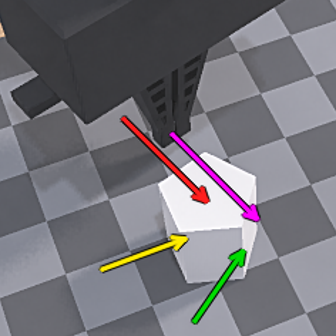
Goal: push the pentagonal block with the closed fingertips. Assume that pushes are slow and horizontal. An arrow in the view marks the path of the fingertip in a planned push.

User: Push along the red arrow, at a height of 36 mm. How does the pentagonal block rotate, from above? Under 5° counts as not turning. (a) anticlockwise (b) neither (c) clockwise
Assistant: b
